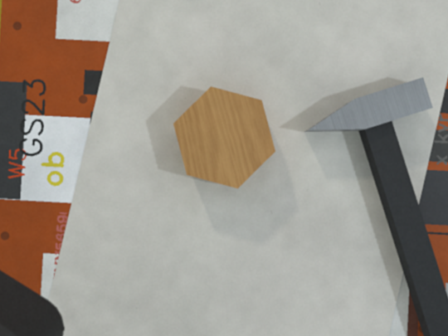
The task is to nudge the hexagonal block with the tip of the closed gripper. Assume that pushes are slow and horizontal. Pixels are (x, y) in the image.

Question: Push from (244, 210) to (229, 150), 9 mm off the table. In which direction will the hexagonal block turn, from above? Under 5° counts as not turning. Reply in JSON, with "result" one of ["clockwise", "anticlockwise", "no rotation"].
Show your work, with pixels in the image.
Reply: In the image, it goes mostly up.
The center of mass is at (224, 138).
The push's line passes through the center of mass.
Pushing up, through the center of mass, slides it with almost no turn.
Answer: {"result": "no rotation"}
